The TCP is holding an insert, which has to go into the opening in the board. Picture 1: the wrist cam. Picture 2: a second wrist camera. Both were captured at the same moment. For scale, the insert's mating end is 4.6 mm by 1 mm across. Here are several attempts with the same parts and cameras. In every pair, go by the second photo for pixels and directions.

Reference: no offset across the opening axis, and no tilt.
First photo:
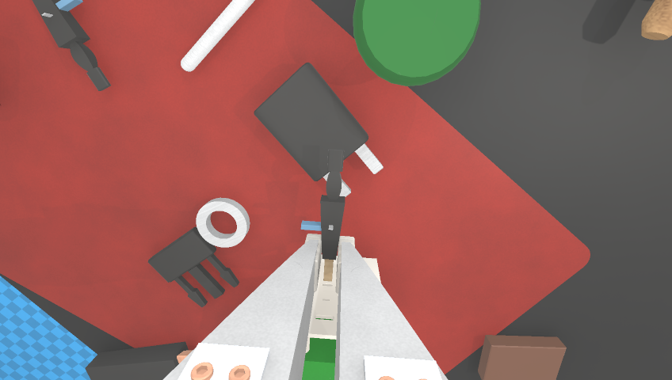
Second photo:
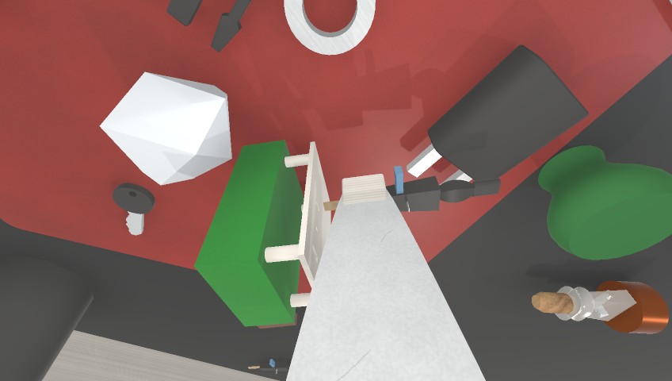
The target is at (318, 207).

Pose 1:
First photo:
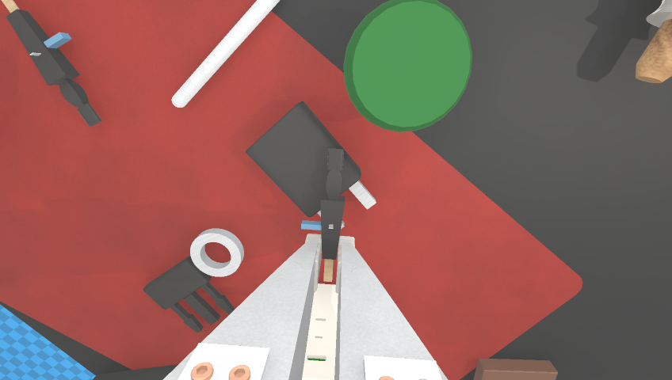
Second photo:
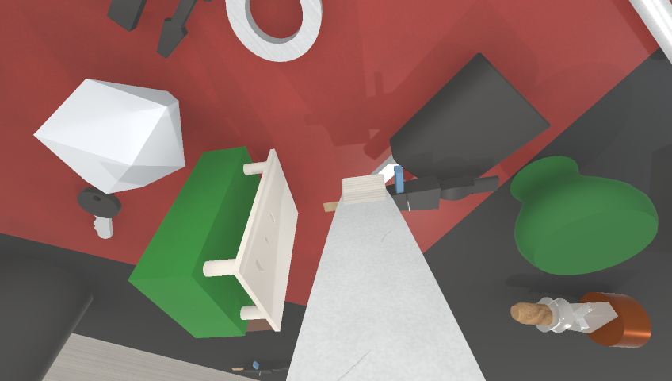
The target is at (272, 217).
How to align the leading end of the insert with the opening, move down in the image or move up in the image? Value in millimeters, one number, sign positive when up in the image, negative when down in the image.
-1.9
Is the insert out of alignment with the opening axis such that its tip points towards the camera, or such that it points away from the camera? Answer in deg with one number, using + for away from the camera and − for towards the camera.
-2
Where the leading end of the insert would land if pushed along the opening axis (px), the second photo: (276, 212)
